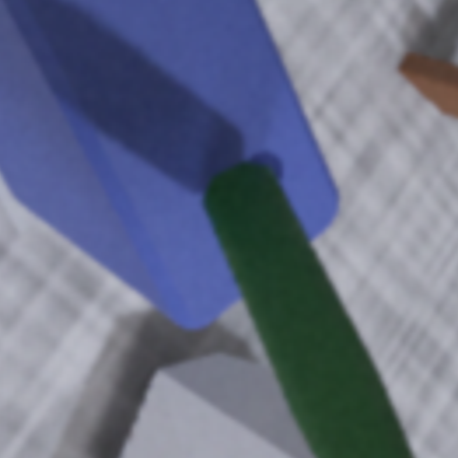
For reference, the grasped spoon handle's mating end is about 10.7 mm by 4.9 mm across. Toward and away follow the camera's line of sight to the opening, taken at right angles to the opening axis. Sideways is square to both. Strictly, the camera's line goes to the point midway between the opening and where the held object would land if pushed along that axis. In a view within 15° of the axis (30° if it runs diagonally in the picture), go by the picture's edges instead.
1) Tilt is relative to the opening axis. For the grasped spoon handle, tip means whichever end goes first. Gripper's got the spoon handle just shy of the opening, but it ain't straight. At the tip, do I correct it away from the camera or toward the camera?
Toward

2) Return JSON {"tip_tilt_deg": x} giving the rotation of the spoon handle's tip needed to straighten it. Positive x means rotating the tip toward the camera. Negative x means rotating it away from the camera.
{"tip_tilt_deg": 11.6}

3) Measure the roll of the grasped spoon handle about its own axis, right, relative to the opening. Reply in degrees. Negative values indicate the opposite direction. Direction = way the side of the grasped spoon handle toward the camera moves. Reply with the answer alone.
-0.8

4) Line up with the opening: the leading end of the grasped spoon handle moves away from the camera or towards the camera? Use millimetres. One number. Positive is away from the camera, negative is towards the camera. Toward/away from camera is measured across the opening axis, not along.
4

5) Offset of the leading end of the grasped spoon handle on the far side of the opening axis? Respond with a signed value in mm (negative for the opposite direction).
-4

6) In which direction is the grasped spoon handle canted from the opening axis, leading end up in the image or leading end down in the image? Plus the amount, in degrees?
16.6° up
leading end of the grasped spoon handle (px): (232, 176)
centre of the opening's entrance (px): (245, 188)
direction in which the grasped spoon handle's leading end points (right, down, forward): [-0.35, -0.40, 0.85]
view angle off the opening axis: 39.4°
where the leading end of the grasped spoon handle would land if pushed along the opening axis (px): (227, 173)
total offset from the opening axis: 4 mm
